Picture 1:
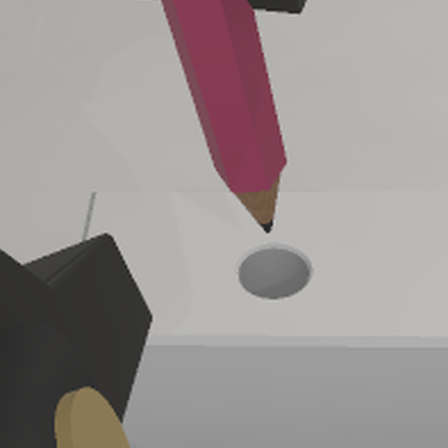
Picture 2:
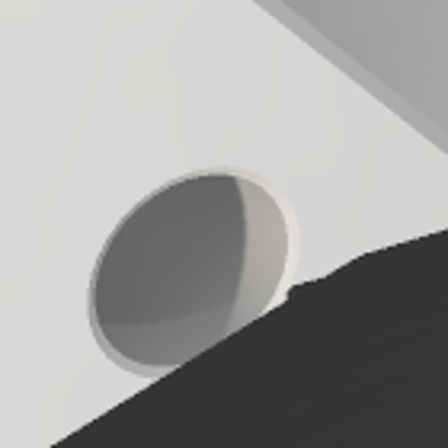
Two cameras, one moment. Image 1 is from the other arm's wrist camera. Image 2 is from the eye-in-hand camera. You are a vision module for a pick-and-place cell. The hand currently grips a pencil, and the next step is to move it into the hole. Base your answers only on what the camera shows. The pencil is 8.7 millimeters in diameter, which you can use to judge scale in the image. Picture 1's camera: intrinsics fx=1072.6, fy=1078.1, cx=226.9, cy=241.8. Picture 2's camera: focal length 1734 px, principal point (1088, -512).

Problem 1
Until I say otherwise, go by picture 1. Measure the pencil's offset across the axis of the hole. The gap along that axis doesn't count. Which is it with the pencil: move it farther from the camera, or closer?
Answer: Move it farther from the camera, 1.6 mm.

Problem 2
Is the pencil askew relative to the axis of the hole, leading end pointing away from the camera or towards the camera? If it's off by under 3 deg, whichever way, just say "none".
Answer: away

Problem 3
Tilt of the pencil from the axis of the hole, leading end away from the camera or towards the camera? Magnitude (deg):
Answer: 15.0 deg away

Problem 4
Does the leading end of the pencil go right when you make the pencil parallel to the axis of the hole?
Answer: no

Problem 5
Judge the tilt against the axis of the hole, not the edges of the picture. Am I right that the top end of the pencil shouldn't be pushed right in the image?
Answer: No

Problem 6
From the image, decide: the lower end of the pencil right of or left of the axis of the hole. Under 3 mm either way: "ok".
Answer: ok

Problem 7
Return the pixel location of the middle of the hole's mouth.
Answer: (273, 270)

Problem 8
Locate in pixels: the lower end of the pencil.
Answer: (268, 229)

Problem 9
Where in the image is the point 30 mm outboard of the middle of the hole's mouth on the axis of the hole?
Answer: (270, 89)

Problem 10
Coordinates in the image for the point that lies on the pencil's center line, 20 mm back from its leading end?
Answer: (243, 137)

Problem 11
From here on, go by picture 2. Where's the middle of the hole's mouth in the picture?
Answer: (197, 271)

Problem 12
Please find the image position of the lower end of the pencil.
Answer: (293, 294)

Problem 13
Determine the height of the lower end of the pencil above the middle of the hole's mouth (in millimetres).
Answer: 9.1

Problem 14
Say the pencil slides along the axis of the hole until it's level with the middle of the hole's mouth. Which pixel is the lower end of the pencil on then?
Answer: (227, 249)

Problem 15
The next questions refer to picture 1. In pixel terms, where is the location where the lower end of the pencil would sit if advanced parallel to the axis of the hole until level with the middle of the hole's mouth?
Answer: (269, 279)

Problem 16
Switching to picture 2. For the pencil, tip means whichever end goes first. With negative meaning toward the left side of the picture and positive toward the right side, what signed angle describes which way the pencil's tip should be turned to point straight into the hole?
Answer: +15.4°
